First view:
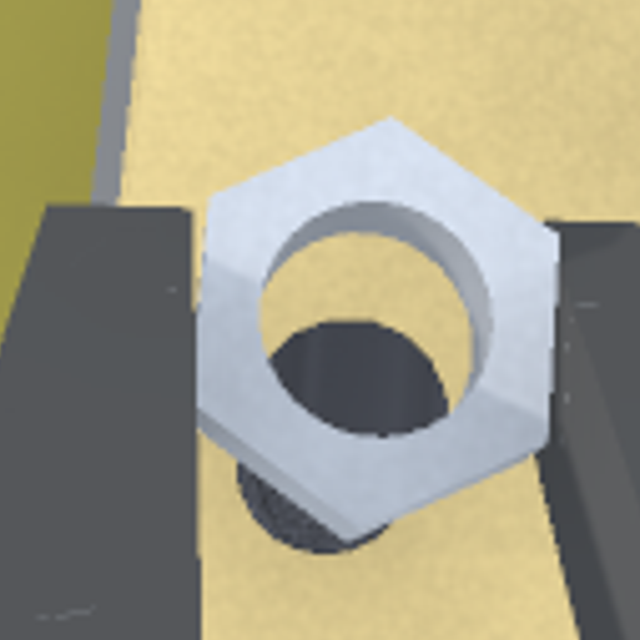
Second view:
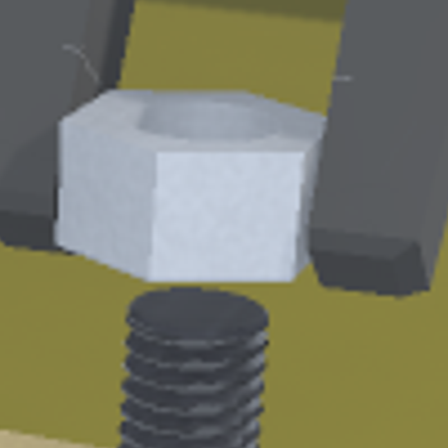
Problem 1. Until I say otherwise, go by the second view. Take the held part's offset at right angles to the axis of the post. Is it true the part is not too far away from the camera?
Yes

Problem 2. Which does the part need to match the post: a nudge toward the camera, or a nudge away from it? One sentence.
It needs a nudge away from the camera.

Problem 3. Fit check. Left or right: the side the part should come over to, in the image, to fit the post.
Right

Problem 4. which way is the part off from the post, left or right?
left

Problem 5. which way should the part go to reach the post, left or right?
right
